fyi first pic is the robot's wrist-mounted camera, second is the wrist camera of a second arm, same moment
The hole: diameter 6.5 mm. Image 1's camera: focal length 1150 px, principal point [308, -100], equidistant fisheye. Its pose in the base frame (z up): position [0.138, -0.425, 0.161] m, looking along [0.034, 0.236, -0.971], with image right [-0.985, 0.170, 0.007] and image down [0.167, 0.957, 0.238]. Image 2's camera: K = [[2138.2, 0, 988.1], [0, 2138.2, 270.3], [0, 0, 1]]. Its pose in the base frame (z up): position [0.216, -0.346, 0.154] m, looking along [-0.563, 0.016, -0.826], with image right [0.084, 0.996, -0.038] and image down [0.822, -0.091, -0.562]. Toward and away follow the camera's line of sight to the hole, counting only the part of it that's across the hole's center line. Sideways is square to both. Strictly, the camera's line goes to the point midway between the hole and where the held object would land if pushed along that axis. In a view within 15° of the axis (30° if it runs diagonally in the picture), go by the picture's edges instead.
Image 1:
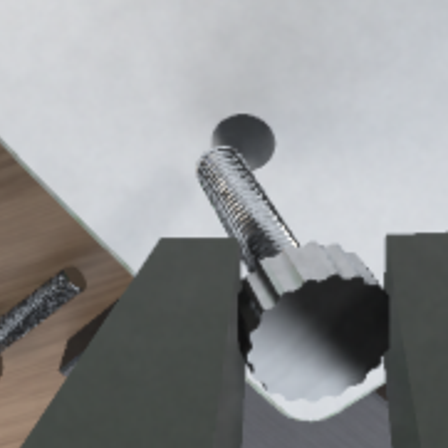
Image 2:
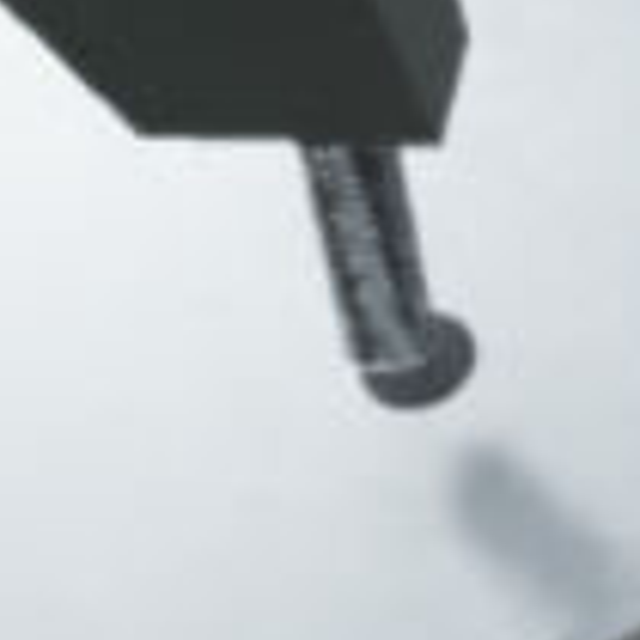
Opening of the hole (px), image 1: [243, 143]
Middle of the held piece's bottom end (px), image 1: [219, 167]
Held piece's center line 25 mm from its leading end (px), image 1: [303, 306]
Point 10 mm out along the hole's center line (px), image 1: [238, 189]
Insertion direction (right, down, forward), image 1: [-0.01, -0.24, 0.97]
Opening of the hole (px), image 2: [418, 360]
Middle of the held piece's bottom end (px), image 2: [390, 345]
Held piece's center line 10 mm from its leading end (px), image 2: [357, 188]
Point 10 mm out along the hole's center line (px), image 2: [367, 256]
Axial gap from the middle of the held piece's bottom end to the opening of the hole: 4.8 mm
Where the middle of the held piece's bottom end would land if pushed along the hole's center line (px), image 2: [414, 393]
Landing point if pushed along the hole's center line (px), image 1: [222, 145]
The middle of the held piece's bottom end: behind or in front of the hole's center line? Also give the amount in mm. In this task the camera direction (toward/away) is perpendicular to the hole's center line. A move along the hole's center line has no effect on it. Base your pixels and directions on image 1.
Behind, 0.6 mm
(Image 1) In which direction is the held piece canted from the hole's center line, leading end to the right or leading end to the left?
Left
